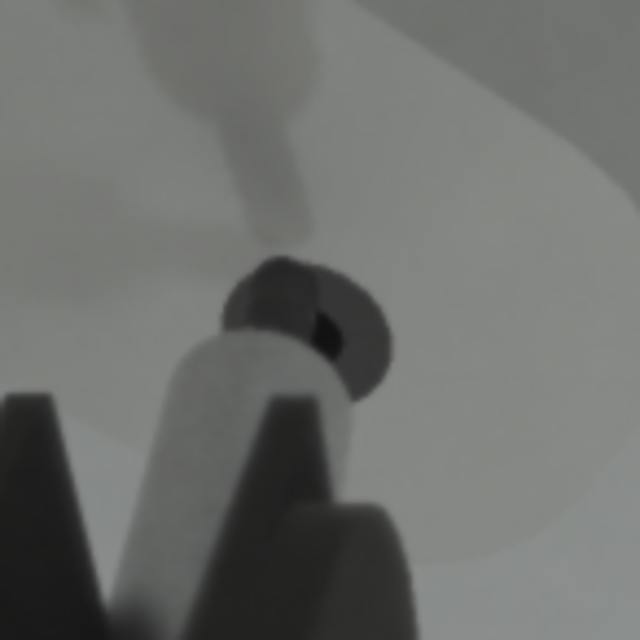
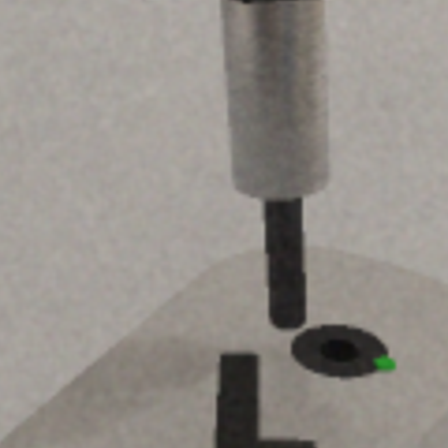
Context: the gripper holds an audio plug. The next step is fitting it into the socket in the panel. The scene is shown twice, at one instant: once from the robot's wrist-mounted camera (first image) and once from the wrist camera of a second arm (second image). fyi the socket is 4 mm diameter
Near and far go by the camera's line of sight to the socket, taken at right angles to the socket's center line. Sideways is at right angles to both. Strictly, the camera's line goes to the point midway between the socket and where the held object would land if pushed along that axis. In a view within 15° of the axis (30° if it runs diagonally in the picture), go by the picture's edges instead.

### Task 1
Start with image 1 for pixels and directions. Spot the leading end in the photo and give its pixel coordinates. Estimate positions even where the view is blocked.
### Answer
(286, 283)
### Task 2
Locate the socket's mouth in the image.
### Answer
(307, 337)
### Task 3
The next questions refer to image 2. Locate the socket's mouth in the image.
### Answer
(339, 351)
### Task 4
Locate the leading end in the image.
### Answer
(288, 325)
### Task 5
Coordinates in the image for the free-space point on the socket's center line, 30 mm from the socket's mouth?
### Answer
(372, 37)
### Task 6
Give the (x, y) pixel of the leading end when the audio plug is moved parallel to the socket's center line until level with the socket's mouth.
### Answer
(286, 351)
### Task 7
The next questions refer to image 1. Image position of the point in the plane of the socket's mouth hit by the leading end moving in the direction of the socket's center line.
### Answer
(295, 254)
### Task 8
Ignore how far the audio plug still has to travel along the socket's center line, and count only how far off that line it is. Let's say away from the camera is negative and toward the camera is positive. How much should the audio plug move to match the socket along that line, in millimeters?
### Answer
-4.8 mm
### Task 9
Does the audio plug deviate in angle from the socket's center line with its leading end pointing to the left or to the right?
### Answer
Left
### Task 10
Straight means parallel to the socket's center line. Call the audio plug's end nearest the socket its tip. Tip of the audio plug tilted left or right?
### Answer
Left
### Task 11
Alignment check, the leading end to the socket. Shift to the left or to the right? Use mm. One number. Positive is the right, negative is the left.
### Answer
+1.9
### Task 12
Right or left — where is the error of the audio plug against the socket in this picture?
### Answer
Left
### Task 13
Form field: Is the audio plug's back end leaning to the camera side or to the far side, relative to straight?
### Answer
The back end leans 8° to the camera side.
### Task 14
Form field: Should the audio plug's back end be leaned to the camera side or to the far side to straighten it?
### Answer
The back end should be leaned 8° to the far side.
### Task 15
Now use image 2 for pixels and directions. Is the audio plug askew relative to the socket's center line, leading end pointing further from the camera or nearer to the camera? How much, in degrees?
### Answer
Nearer, 4°
